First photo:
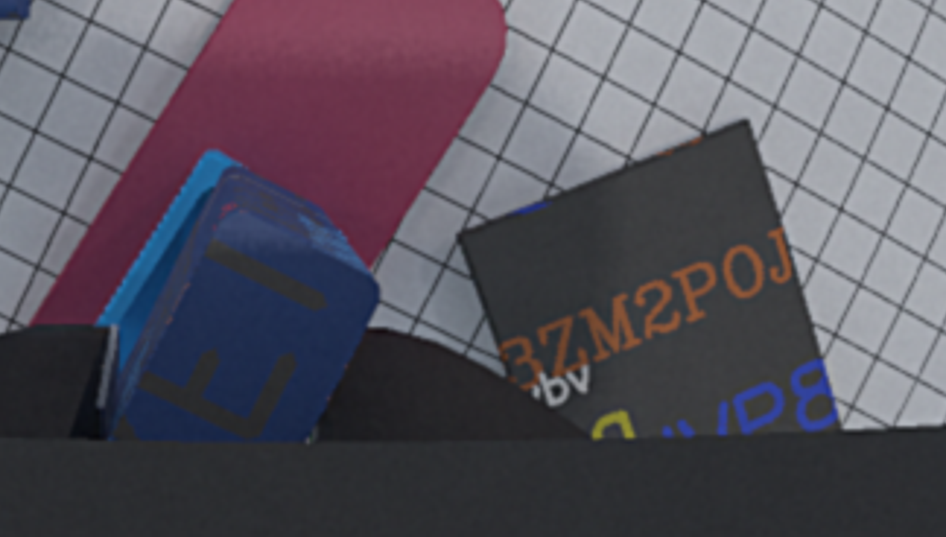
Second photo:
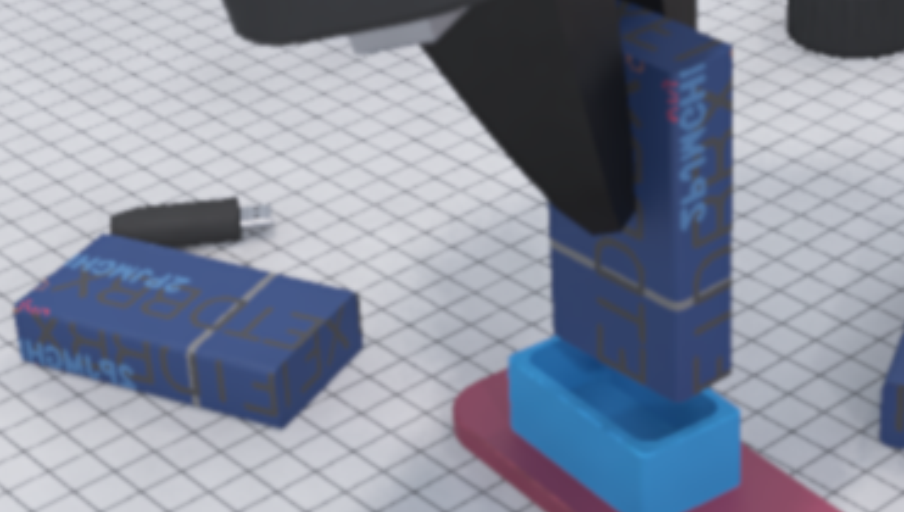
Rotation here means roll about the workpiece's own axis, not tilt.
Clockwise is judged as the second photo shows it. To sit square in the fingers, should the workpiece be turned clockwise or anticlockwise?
anticlockwise

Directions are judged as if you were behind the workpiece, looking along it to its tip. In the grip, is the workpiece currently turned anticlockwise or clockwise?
clockwise

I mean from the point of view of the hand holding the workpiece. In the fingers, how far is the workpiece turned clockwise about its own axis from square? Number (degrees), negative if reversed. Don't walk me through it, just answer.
+26

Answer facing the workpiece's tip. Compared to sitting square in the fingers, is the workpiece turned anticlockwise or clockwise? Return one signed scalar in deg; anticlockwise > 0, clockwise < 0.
+26
